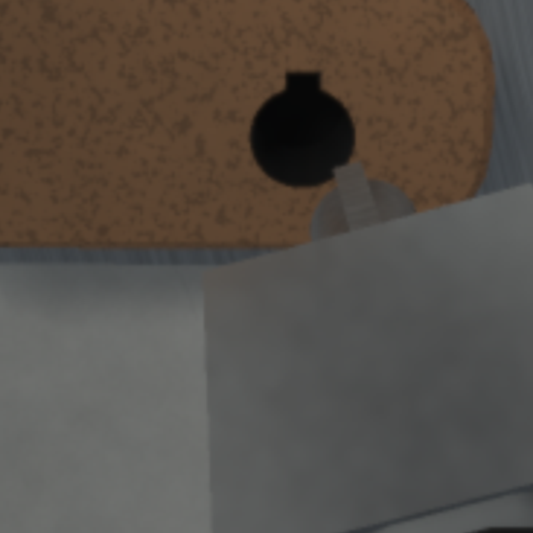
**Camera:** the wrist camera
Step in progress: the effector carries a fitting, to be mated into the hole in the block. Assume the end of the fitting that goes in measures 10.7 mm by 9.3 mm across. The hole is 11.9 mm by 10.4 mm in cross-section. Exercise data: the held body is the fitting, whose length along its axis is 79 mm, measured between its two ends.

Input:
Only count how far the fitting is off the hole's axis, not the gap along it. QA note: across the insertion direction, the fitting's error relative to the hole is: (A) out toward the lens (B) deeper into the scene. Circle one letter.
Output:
B
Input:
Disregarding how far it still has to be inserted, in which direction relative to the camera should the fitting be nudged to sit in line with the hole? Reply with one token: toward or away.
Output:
toward
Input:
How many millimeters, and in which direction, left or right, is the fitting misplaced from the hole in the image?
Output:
3.9 mm, right
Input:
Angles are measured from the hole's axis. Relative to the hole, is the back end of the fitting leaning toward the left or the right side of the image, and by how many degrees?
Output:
Toward the right side, 2 degrees
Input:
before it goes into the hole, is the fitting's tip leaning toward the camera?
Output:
yes
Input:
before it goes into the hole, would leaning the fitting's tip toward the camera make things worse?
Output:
yes
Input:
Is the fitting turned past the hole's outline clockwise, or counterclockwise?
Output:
counterclockwise
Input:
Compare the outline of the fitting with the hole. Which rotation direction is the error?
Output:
Counterclockwise
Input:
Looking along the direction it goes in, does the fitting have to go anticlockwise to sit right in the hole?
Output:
No
